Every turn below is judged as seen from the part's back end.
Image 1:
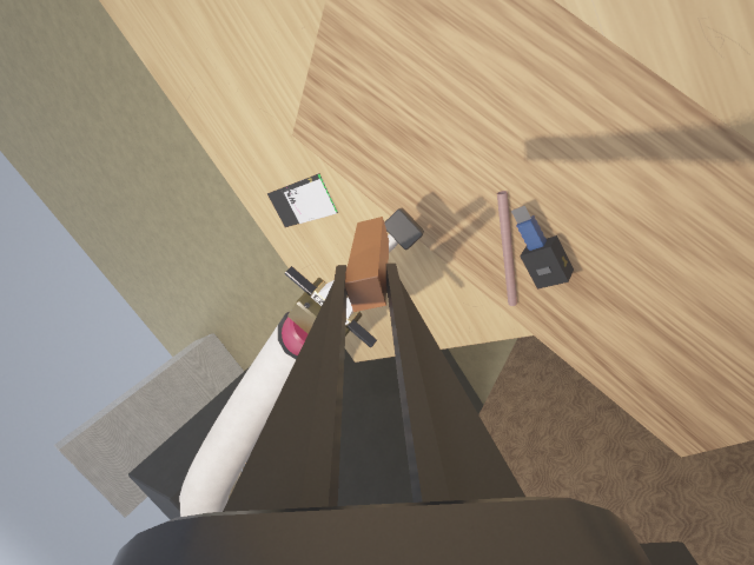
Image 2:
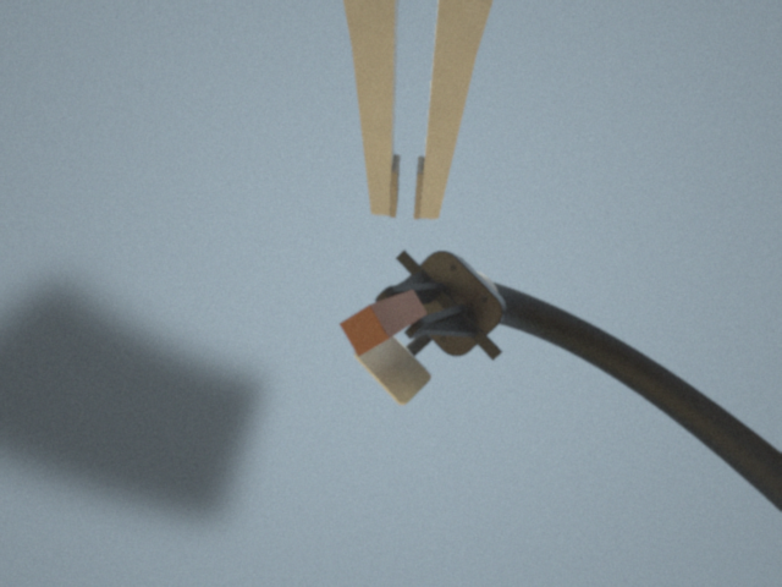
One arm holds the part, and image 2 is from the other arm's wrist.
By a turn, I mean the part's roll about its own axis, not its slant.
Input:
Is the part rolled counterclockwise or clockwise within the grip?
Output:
Counterclockwise
